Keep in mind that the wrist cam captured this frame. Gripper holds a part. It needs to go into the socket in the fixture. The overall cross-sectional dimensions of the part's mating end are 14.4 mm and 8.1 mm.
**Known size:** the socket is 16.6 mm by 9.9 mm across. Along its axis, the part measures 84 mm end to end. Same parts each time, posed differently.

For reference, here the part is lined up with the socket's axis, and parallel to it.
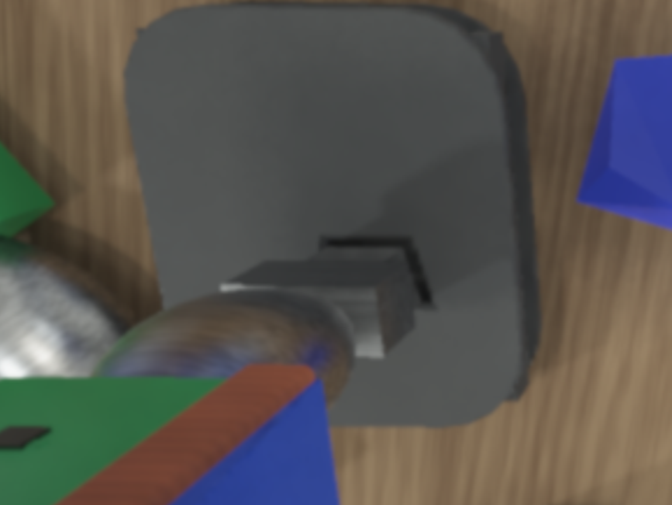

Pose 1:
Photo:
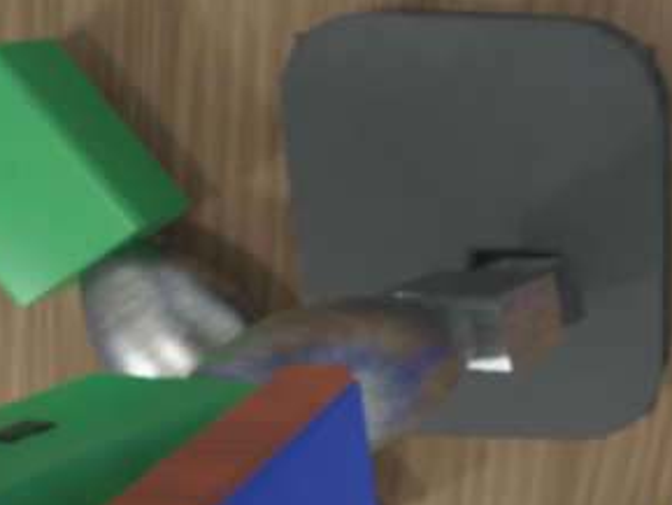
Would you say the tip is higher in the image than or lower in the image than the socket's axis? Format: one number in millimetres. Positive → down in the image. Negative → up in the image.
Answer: -0.6
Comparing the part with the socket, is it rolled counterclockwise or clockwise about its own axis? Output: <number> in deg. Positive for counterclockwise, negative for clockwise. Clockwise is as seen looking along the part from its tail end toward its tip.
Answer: 8
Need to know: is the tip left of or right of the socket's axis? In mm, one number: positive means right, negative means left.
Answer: 4.4
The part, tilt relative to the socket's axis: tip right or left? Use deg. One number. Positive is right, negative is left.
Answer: 22
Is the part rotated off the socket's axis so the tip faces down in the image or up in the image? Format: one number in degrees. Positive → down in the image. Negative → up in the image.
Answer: 1
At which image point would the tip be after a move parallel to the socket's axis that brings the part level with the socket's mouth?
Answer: (546, 280)

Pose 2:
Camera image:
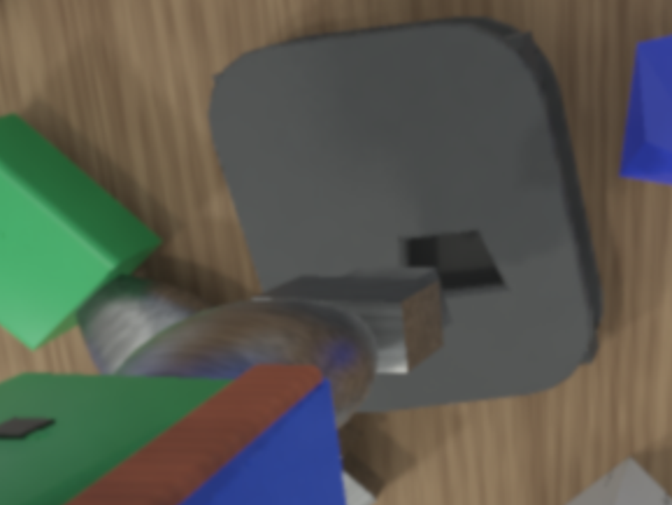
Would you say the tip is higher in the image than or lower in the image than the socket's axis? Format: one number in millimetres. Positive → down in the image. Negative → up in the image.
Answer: -1.7
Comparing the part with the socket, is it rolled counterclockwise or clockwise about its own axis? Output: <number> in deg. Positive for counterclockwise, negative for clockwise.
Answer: -8
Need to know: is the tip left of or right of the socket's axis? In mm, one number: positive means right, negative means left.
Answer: -0.5
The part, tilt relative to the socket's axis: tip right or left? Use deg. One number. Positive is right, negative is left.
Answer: 4
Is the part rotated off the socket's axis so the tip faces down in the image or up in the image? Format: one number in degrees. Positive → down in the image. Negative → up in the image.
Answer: 6
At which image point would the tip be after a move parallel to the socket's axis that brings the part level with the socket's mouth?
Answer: (443, 254)

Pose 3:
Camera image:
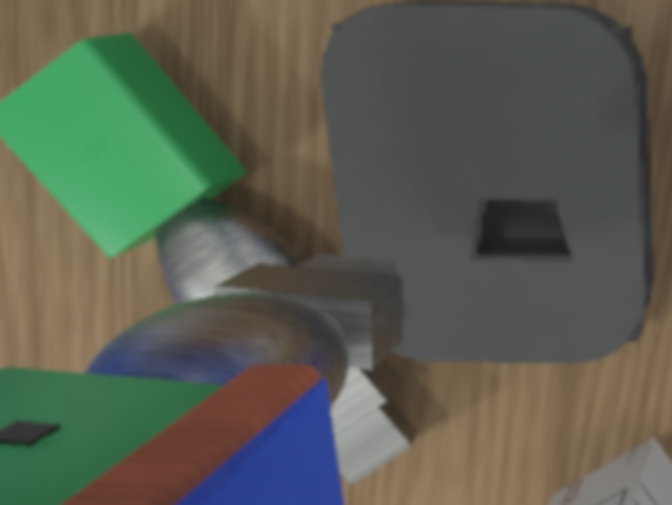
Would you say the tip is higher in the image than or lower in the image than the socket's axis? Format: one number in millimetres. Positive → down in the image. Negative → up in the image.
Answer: 0.4
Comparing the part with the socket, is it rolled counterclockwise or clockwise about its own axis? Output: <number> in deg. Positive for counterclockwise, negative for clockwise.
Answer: -5
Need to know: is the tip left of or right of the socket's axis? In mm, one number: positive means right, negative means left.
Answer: -15.7
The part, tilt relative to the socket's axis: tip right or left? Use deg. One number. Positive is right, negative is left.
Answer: -1
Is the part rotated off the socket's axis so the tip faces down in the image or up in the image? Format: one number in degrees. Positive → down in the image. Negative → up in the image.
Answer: 2
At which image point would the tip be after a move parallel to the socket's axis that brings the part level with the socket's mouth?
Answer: (429, 232)

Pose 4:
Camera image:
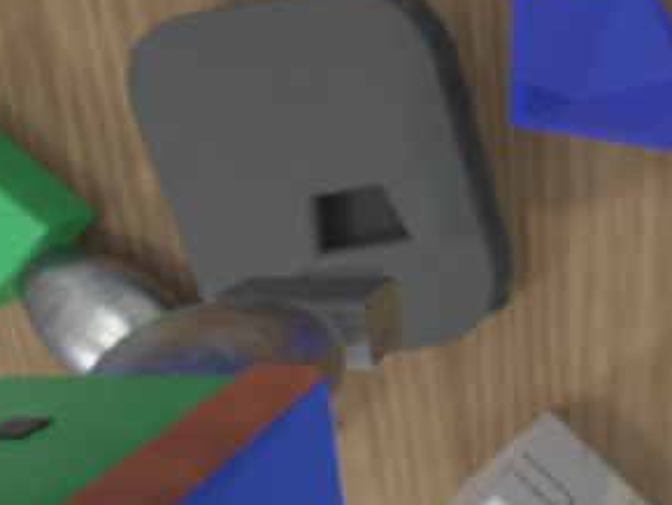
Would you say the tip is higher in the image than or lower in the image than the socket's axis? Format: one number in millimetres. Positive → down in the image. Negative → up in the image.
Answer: 3.6
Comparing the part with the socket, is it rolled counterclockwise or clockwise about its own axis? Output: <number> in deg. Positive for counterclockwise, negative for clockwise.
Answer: -11
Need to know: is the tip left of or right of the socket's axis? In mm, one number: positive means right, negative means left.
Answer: 12.2
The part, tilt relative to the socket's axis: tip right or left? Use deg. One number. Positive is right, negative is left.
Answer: -3
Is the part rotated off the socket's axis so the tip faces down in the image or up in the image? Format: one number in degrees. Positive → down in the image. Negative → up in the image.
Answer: 3
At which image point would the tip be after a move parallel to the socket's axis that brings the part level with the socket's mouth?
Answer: (427, 239)

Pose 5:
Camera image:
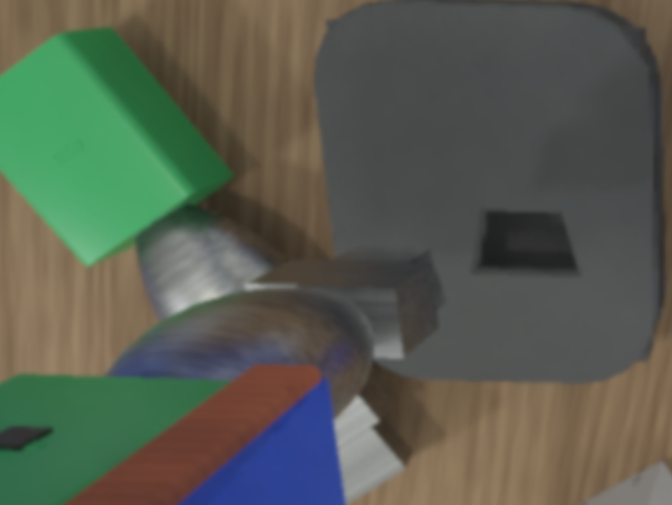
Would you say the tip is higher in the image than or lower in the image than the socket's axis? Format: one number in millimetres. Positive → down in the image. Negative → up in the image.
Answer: -0.5
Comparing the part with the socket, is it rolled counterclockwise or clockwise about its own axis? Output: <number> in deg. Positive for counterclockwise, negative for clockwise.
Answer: 1
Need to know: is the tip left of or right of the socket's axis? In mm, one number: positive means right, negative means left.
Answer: -13.6
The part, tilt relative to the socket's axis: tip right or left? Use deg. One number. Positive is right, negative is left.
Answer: 3
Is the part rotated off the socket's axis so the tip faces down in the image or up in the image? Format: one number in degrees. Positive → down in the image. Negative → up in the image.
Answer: 0
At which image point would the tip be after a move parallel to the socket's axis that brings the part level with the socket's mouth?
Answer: (440, 239)

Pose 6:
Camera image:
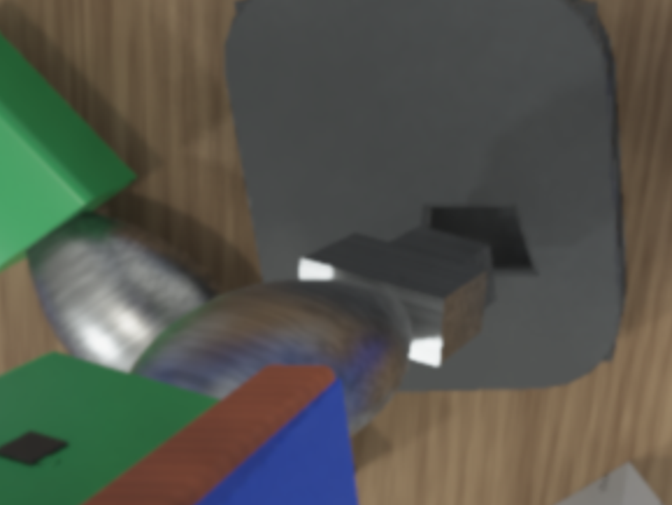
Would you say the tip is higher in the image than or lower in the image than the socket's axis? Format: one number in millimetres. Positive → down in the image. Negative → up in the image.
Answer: 1.1
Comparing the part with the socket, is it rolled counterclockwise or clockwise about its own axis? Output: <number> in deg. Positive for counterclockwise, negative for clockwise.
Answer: -11
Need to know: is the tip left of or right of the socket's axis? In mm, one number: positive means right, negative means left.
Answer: -1.6
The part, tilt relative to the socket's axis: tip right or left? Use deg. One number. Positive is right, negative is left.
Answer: 15
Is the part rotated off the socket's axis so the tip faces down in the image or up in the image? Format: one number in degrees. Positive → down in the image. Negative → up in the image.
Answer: 1
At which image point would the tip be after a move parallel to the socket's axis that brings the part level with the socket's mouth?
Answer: (463, 247)

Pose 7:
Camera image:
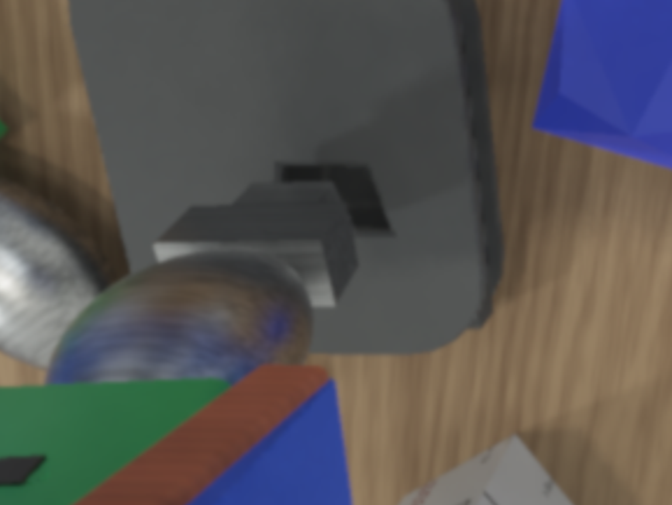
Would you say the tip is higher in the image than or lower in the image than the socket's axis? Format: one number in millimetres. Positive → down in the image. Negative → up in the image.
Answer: -0.2
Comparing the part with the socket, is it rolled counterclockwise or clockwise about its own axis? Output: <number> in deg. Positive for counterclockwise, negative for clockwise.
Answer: 0
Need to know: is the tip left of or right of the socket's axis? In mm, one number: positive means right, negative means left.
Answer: -2.0
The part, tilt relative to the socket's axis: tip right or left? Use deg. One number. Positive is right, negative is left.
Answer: -6
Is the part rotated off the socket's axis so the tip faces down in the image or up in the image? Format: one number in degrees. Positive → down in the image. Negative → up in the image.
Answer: -7
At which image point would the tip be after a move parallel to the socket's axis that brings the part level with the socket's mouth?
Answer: (313, 198)
